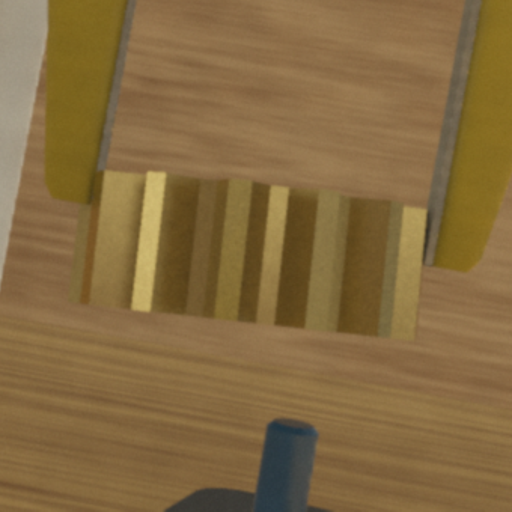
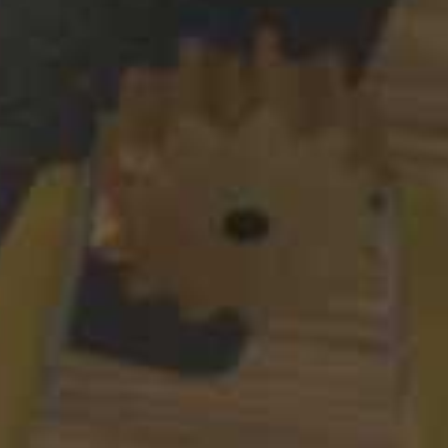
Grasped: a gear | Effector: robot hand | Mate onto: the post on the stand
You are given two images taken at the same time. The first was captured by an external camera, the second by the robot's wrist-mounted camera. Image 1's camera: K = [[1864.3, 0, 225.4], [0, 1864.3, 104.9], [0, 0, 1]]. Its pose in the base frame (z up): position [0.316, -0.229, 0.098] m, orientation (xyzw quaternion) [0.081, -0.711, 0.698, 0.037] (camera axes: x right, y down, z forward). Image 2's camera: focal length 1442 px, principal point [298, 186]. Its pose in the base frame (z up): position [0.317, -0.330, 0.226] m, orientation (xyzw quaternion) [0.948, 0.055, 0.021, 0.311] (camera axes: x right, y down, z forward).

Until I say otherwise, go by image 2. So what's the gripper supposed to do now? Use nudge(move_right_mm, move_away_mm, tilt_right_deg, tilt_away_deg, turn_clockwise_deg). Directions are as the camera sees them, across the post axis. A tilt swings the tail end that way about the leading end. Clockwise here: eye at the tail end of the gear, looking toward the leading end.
nudge(-7.7, 0.9, -3, -8, 0)
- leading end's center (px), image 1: [241, 321]
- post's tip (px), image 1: [293, 423]
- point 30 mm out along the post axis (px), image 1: [338, 162]
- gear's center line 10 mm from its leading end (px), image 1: [251, 233]
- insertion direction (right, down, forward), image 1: [-0.17, 0.99, 0.02]
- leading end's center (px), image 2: [243, 147]
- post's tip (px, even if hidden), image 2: [189, 105]
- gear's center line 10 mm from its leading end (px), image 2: [245, 200]
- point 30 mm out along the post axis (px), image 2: [175, 240]
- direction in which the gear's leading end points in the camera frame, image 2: [-0.05, -0.70, 0.72]
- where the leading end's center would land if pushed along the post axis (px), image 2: [245, 104]
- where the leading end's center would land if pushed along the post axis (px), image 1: [226, 412]
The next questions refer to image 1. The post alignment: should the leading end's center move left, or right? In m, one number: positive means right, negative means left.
0.008
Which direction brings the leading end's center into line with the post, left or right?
right
